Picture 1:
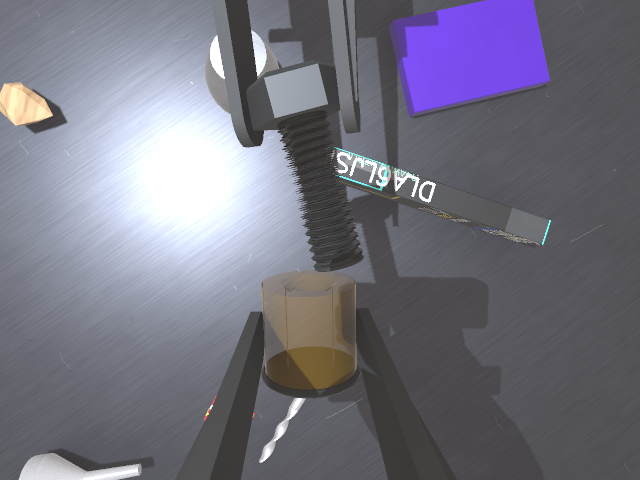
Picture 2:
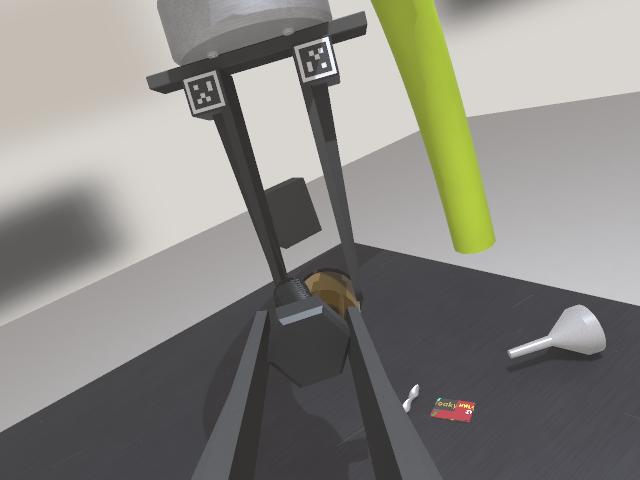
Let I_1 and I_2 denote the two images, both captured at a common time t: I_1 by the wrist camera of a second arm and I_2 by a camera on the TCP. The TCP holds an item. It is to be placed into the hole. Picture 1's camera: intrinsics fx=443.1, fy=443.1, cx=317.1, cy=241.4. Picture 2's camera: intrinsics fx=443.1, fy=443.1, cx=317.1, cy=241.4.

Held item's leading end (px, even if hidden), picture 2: (291, 293)
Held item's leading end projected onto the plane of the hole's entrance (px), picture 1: (340, 300)
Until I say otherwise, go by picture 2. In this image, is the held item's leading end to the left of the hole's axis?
Yes
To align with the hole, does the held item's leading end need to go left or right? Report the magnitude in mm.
18.4 mm right
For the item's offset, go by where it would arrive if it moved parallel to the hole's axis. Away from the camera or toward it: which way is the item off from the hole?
toward
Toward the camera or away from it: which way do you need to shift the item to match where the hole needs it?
Away
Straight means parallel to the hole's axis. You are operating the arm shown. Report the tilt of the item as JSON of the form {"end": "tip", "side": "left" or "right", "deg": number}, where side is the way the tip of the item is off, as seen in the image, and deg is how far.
{"end": "tip", "side": "left", "deg": 13}
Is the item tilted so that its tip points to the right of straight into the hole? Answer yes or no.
no
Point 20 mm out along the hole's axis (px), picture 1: (307, 226)
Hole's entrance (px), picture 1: (308, 282)
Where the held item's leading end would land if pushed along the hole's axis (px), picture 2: (294, 285)
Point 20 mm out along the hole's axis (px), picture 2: (323, 341)
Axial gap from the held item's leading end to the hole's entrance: 11.5 mm
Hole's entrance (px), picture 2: (325, 323)
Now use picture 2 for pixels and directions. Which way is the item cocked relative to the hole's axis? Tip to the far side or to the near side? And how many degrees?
3° to the far side
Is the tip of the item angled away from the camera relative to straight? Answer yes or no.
yes
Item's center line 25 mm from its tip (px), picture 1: (318, 183)
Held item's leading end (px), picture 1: (339, 264)
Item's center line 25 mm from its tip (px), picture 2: (298, 314)
